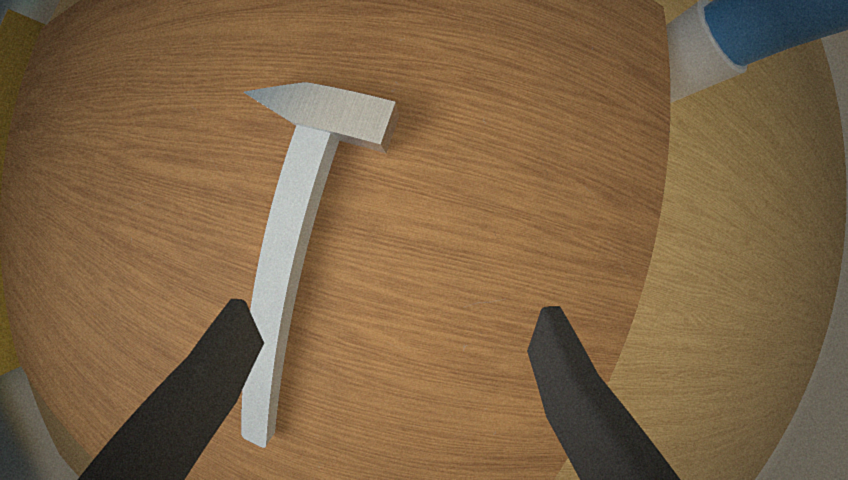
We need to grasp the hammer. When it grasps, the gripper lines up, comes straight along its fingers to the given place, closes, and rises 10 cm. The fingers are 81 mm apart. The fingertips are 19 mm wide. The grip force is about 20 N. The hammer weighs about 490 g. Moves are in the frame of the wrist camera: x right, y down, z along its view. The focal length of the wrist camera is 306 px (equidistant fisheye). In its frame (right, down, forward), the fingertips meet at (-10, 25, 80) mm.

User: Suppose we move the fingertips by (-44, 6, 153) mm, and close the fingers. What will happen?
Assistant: A finger hits the hammer on the way in.

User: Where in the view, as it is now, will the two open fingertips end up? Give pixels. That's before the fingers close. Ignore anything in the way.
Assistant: (307, 278) and (407, 281)

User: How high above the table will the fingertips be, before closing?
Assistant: -38 mm
